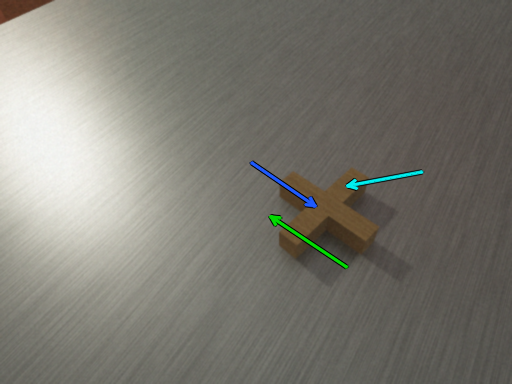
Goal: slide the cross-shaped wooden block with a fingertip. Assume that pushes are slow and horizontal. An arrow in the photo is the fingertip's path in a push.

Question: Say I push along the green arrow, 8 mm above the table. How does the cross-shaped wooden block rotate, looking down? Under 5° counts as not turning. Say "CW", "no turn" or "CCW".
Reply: CW
